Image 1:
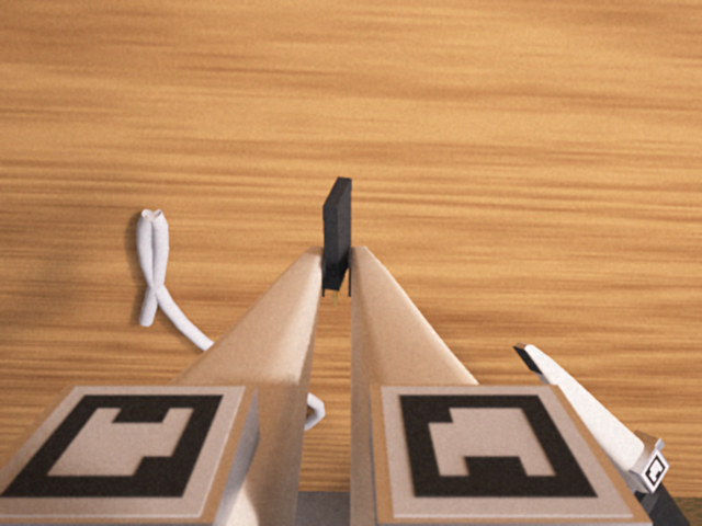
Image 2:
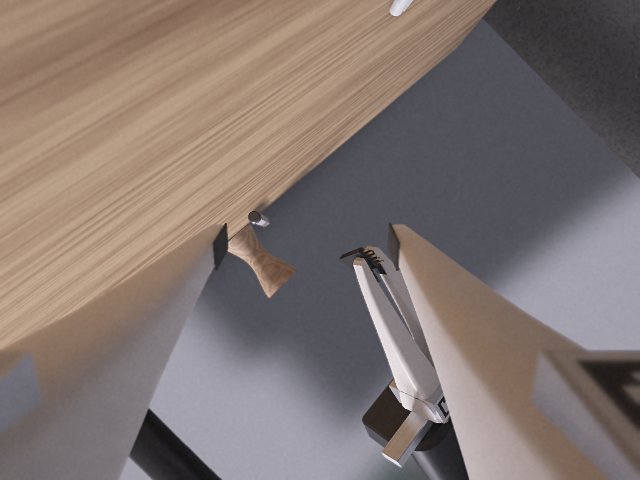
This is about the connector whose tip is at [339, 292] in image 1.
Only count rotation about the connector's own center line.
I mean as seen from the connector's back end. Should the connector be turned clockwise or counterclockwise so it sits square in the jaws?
counterclockwise
